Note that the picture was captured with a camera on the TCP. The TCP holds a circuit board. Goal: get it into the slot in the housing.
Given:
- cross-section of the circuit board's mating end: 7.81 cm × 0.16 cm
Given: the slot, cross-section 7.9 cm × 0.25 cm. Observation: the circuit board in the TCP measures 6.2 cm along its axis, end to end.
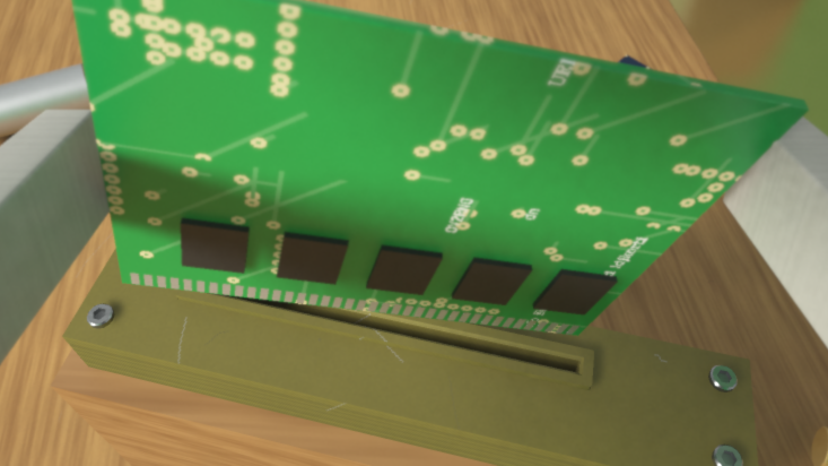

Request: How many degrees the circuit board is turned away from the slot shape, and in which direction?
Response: 13° counterclockwise
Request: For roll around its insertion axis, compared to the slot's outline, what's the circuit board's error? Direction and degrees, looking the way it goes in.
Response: Counterclockwise 13°
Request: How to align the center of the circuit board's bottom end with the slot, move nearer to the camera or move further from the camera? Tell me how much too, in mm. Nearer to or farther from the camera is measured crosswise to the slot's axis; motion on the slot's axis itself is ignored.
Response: further, 6.7 mm
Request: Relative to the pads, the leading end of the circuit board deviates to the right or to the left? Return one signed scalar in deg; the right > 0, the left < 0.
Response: -14
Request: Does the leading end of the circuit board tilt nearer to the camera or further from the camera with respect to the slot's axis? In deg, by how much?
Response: further, 3°
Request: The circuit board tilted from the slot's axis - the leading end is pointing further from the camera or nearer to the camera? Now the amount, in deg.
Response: further, 3°
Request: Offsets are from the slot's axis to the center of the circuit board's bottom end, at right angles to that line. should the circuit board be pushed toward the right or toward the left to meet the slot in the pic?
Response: toward the right
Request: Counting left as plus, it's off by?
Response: 2.4 mm
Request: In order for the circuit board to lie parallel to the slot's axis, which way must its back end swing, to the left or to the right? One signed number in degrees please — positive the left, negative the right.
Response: 13
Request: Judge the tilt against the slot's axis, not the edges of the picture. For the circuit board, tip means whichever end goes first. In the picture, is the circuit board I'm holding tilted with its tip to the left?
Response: Yes
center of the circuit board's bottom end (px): (364, 307)
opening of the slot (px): (379, 322)
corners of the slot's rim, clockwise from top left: (200, 277), (576, 358), (575, 370), (195, 287)
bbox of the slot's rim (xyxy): [195, 277, 576, 370]
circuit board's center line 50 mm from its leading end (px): (444, 115)
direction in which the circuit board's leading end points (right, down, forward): [-0.25, 0.60, 0.76]
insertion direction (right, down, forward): [-0.01, 0.64, 0.77]
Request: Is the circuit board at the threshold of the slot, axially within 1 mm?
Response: no
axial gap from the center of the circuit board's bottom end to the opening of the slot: 19.2 mm
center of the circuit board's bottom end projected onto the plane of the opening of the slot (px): (369, 355)
